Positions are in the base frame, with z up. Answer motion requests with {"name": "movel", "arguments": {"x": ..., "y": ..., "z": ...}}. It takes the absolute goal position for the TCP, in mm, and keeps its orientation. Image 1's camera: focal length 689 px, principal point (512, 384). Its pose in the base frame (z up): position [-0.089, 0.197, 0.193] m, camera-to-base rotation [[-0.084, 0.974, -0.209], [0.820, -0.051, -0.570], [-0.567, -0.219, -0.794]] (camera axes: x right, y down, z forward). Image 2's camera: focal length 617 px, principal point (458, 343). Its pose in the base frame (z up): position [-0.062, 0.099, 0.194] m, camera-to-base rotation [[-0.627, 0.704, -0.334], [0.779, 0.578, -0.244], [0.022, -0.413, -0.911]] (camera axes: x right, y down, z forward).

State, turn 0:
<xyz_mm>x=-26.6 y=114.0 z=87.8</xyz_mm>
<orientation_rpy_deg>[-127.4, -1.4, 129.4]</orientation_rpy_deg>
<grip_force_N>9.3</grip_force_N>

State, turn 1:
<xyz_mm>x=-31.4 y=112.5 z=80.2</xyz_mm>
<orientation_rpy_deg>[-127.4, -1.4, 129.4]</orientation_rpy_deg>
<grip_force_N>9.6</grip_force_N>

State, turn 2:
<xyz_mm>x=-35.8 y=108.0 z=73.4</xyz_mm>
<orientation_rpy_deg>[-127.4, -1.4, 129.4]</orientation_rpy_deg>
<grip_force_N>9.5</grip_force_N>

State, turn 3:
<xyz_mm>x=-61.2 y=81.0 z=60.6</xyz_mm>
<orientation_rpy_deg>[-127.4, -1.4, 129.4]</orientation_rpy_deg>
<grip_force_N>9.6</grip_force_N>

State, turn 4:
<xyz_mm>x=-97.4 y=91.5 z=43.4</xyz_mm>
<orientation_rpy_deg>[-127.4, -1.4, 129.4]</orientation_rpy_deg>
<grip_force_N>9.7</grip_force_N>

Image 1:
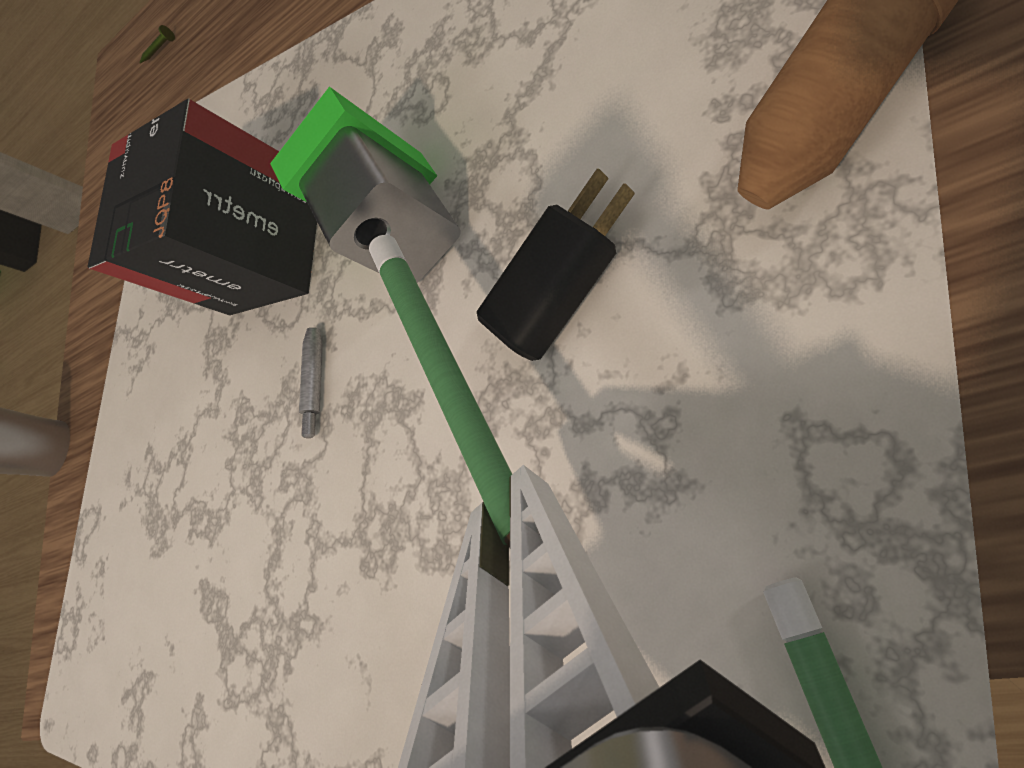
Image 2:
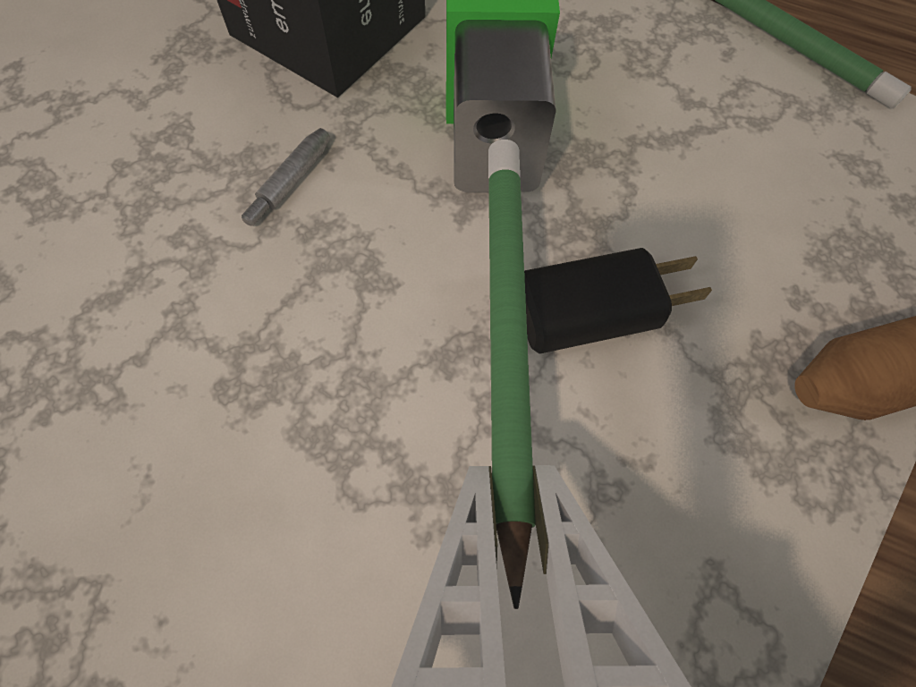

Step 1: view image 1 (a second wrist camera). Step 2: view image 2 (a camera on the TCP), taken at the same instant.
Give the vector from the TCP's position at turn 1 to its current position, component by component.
x=-66.0 y=-21.0 z=-36.8
